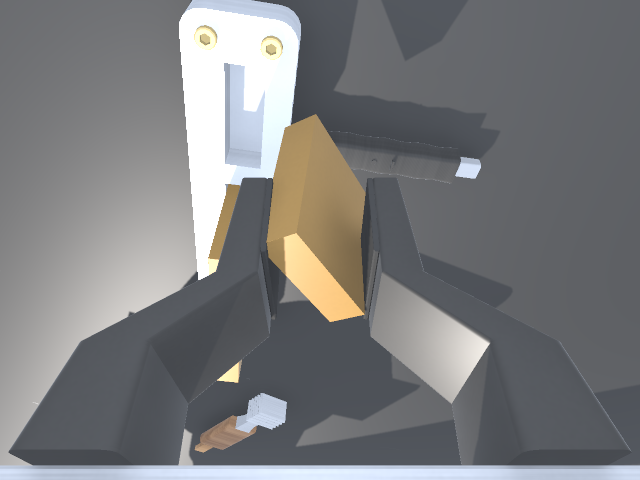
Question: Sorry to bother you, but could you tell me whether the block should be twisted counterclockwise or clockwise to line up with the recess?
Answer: Clockwise
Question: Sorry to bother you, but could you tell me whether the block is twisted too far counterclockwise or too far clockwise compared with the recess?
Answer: Counterclockwise
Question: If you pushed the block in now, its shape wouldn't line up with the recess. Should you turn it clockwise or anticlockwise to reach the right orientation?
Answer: Turn it clockwise.
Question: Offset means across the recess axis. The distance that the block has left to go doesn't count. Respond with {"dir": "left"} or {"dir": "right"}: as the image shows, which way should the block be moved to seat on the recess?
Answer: {"dir": "left"}
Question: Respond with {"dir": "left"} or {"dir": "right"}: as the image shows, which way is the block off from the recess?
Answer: {"dir": "right"}
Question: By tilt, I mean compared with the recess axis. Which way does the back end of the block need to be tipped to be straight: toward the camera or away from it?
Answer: The back end needs to be tipped toward the camera.
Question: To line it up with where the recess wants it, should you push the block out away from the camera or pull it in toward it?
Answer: Pull in
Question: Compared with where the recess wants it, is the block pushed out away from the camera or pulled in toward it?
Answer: Pushed out
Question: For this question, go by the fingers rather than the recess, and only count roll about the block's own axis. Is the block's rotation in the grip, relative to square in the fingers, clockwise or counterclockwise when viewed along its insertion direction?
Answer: Counterclockwise
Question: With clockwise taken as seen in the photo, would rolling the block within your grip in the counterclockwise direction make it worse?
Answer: Yes
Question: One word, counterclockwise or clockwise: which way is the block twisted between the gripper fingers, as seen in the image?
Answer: counterclockwise
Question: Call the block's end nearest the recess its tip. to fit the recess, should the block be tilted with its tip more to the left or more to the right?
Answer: left
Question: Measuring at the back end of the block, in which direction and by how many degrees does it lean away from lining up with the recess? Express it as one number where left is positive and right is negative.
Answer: +2°
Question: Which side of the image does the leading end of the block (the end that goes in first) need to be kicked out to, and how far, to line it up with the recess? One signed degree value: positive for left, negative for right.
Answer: 2°
